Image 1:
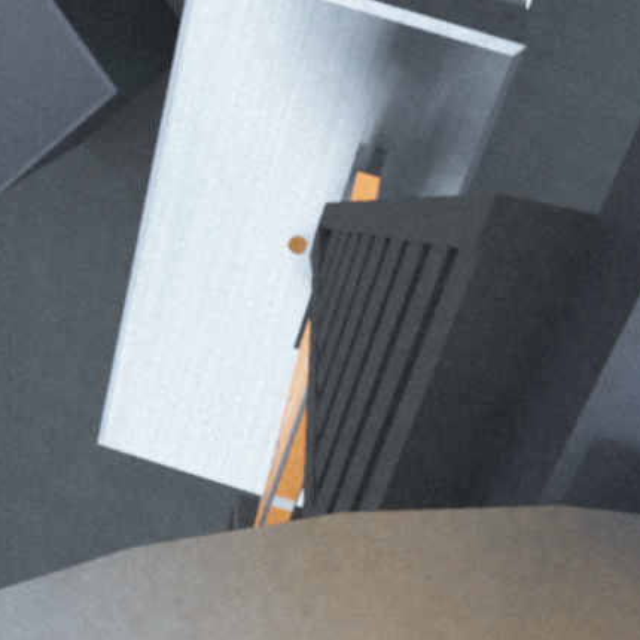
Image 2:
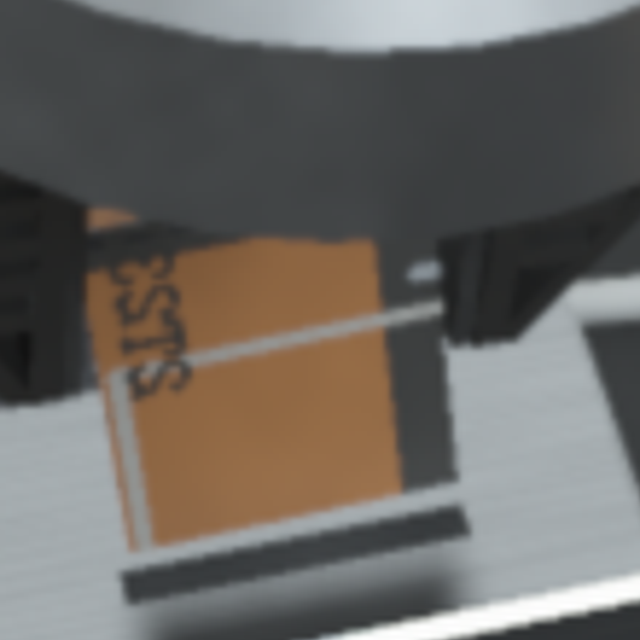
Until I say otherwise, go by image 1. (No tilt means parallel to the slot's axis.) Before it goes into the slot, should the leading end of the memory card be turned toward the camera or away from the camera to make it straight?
away
